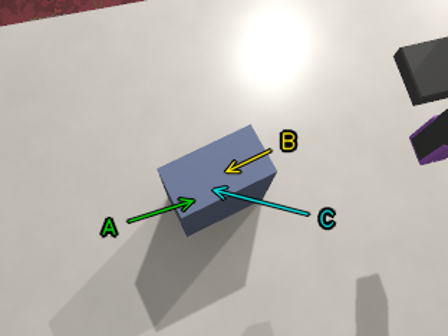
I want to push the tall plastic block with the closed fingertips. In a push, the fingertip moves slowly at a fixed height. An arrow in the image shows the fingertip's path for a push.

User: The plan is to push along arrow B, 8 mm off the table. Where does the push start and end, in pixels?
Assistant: From (270, 150) to (226, 171)

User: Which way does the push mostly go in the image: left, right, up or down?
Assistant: left

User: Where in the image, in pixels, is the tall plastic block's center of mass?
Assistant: (215, 186)

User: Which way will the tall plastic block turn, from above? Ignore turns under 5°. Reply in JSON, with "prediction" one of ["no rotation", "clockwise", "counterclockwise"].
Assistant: {"prediction": "counterclockwise"}
